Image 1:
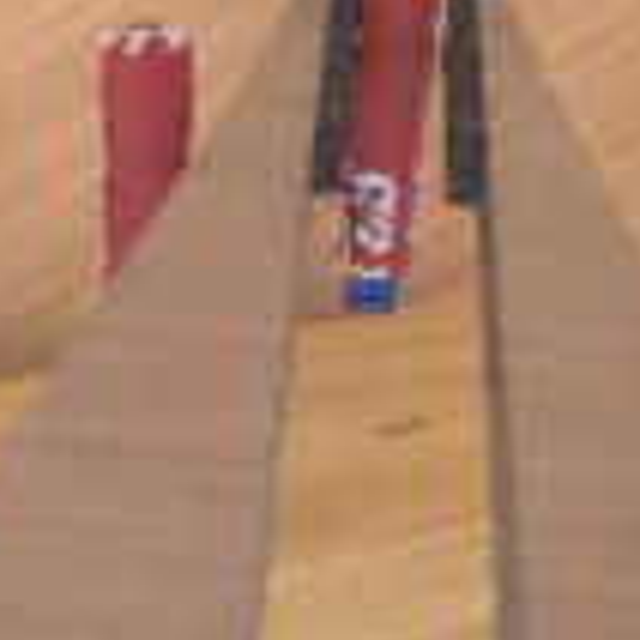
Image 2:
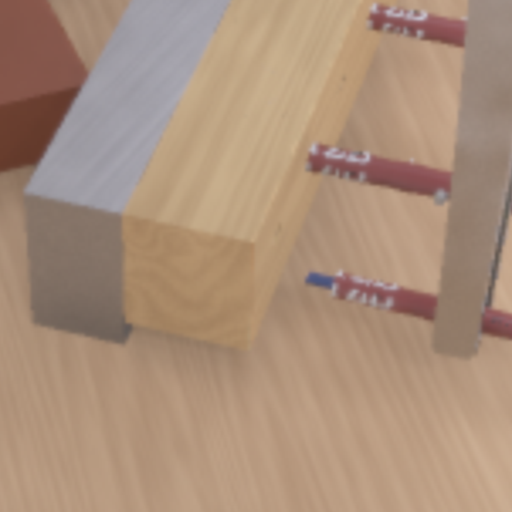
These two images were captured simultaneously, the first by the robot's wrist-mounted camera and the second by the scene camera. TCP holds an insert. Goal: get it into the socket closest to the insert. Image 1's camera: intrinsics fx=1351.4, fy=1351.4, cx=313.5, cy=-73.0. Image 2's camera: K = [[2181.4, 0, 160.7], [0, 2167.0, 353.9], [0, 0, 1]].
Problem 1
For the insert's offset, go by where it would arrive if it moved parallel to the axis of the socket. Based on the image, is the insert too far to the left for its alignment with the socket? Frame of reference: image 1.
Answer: Yes
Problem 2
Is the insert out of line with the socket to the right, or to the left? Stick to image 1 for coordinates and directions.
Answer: left
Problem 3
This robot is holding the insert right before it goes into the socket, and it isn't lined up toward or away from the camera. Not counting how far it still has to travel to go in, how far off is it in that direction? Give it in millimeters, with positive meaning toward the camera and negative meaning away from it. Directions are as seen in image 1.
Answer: -7.5 mm
